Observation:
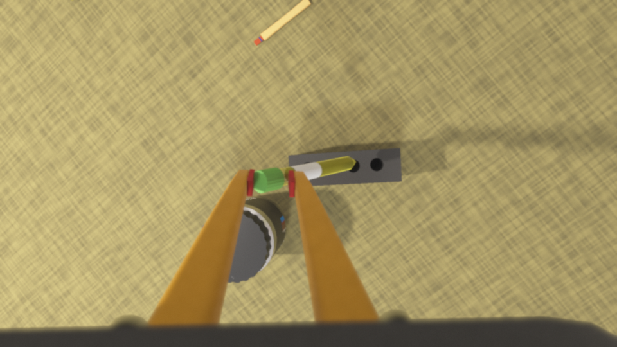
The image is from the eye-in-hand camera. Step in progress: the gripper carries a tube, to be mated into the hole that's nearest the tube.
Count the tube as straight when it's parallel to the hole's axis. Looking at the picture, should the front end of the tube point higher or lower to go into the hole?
lower

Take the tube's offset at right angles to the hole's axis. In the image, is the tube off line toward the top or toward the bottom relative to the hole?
Toward the top

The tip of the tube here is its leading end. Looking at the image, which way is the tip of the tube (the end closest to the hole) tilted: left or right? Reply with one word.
right

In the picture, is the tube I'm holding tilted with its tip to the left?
No
